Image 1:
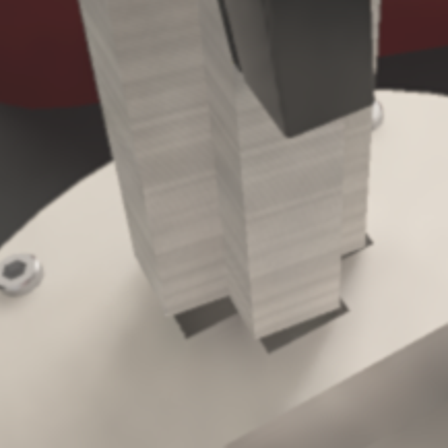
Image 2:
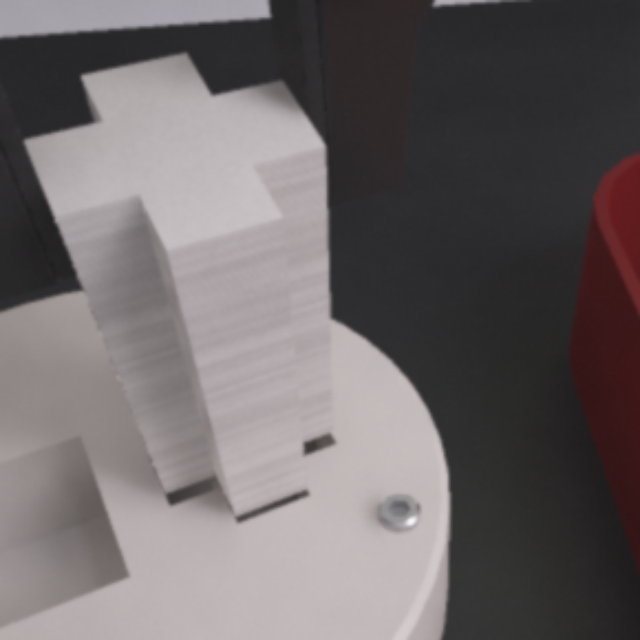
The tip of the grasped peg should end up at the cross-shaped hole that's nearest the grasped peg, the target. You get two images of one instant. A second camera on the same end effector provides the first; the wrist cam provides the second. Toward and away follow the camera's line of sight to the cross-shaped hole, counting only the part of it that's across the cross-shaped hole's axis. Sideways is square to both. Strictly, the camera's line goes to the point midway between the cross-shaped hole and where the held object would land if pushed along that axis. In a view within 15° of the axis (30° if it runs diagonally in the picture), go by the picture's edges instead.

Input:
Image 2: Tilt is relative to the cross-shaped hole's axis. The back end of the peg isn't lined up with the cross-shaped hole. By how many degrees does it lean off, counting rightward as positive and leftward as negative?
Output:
+2°

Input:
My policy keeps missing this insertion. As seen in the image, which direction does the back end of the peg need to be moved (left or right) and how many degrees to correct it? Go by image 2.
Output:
Left, 2 degrees

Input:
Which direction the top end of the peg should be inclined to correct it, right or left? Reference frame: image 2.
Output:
It should be inclined to the left.

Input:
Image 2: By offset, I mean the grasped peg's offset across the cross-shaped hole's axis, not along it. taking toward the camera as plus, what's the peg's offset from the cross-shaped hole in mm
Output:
-1.0 mm

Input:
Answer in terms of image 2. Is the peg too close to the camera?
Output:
No.

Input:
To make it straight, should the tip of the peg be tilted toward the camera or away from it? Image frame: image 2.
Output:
The tip should be tilted 12° toward the camera.

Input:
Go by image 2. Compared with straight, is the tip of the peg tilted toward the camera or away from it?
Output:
The tip is tilted 12° away from the camera.

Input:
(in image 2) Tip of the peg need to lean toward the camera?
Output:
Yes
